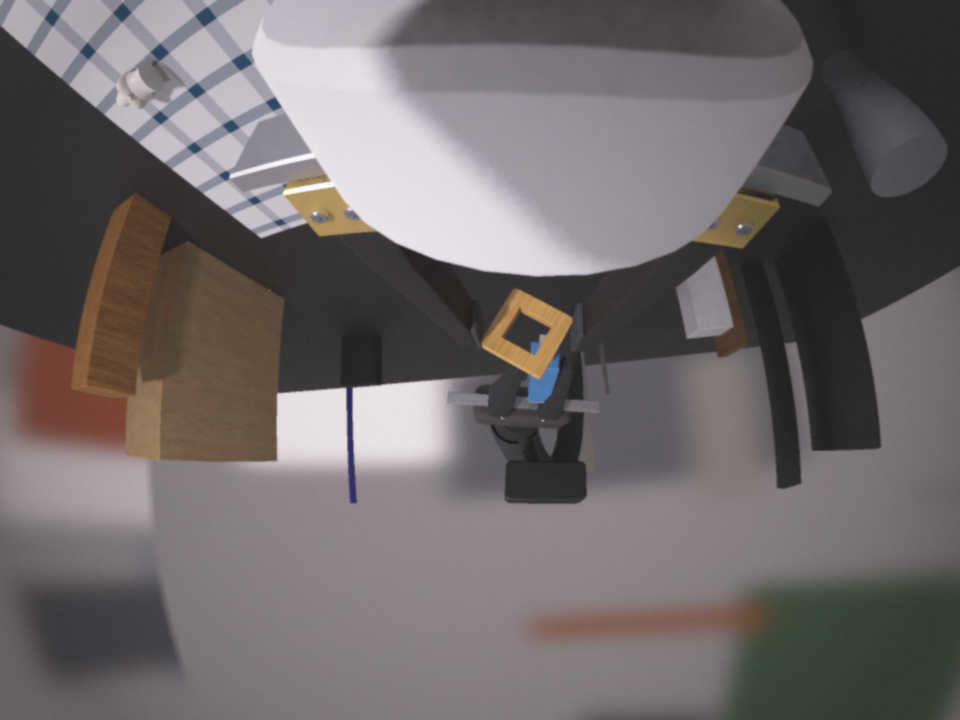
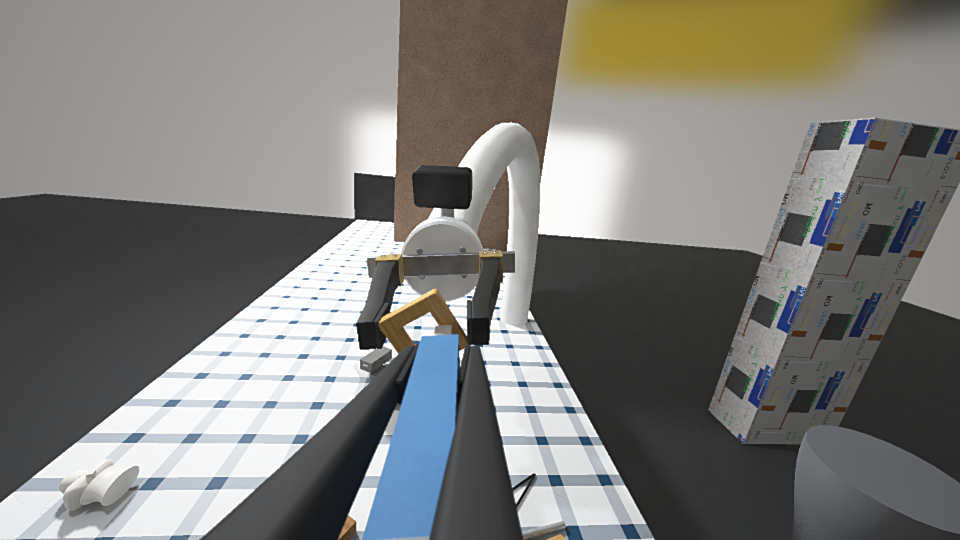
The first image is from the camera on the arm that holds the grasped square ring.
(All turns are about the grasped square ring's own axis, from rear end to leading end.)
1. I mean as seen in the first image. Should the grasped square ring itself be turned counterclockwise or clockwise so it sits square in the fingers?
Counterclockwise
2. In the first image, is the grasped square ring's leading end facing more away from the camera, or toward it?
Away
